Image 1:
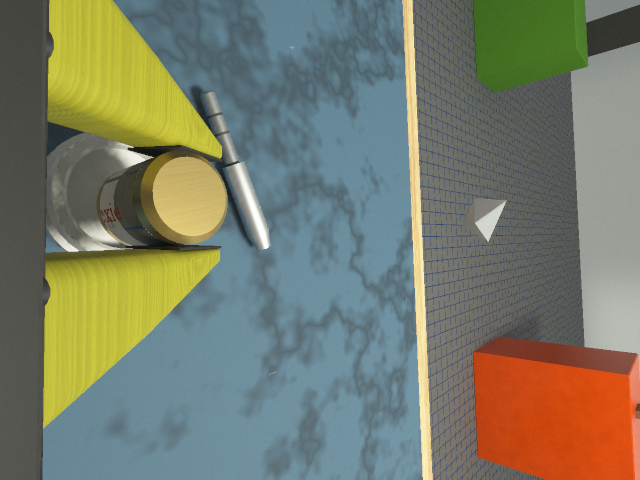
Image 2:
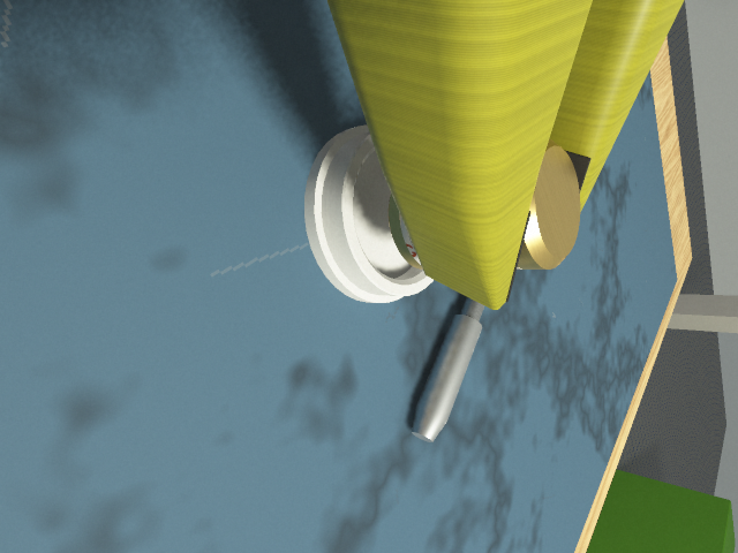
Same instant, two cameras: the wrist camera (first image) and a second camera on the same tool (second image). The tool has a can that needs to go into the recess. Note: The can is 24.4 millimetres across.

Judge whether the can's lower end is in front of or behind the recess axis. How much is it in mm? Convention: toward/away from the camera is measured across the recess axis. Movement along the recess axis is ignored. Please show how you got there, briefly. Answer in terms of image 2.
Image 2: leading end at [417, 217], recess at [405, 212]
Image 1: leading end at [136, 208], recess at [127, 196]
Let g be the gap along the axis, d the offset away from image 2's camera, and s the offset downward in image 2
s ≈ 1.5 mm
In image 2 it looks 2.6 mm out along the axis: 0.77 g + 0.64 d - 0.01 s = 2.6
In image 1 it looks 4.1 mm across the axis (down is positive): -0.77 d + 0.64 s = 4.1
Solving: g = 6.8 mm, d = -4.1 mm
So: in front, 4.1 mm
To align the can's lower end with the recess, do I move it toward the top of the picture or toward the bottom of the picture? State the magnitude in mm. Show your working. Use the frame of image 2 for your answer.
Leading end at [417, 217], recess at [405, 212]
Gap along the axis ≈ 6.9 mm
Pushed straight in, it lands at [395, 219]
Its miss has a component of 6.2 px toward the bottom of the picture
Scale that way ≈ 4.11 px/mm
Offset = 6.2 / 4.11 = 1.5 mm
So: up, 1.5 mm
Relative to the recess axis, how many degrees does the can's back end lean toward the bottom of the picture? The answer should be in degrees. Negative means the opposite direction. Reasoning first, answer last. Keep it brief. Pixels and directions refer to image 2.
Leading end at [417, 217]
30 mm back along its center line: [544, 204]
If it were straight, that would be at [543, 203]
The difference has a component of 0.9 px toward the bottom of the picture
At about 5.4 px/mm, that's 0.9 / 5.4 = 0.2 mm
Its back end leans asin(0.2 / 30) = 0° that way
So: 0
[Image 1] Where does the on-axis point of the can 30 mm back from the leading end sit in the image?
[186, 197]
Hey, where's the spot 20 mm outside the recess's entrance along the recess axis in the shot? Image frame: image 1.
[155, 188]
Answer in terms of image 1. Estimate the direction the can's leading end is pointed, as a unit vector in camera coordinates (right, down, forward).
[-0.74, 0.04, 0.67]
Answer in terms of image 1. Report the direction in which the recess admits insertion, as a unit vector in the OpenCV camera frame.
[-0.74, 0.04, 0.67]
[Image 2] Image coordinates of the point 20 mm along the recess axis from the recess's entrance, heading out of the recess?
[475, 203]
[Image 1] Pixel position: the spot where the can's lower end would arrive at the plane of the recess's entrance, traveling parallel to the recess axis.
[127, 210]
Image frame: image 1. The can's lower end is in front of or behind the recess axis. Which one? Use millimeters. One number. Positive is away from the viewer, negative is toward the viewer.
-1.3
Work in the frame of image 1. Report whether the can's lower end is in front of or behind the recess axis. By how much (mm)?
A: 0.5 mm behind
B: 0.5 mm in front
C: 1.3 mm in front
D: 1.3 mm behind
C
